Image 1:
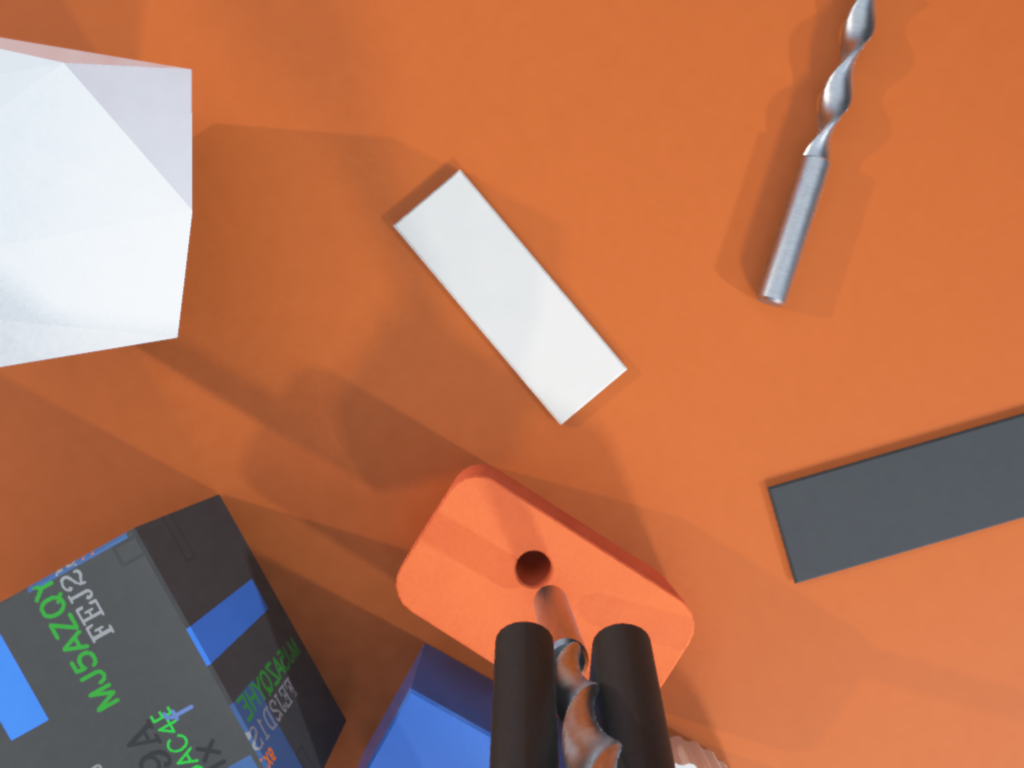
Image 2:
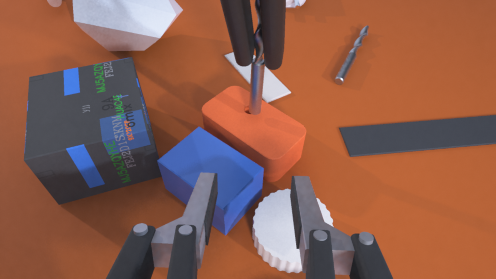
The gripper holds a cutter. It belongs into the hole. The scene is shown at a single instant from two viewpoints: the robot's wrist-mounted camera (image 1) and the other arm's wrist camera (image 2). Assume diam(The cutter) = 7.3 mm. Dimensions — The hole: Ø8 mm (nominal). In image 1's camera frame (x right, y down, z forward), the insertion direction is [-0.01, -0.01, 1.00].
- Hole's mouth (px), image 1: [533, 568]
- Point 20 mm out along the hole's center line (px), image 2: [251, 84]
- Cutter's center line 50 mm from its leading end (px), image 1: [576, 693]
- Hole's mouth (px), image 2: [250, 109]
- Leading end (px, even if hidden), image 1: [550, 601]
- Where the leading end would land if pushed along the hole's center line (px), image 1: [549, 595]

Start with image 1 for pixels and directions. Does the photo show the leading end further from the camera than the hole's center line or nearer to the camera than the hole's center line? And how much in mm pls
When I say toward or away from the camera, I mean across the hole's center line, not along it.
Further, 6.3 mm

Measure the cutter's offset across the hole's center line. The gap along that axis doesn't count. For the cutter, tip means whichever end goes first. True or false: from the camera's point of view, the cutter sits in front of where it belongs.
False

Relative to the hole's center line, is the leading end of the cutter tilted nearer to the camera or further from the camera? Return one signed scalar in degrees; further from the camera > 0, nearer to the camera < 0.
2
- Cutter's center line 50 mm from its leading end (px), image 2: [260, 38]
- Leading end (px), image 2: [254, 111]
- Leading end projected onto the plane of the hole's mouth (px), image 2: [254, 116]

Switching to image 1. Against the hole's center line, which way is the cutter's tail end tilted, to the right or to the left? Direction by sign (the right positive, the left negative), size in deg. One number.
1

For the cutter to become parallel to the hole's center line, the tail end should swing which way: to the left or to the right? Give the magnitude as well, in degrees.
Left, 1 deg
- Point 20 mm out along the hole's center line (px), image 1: [537, 595]
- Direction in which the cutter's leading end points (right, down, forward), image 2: [-0.04, 0.67, 0.74]

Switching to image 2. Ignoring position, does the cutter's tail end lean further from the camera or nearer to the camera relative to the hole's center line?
Further

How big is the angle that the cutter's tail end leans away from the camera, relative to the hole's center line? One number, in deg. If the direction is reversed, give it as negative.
2
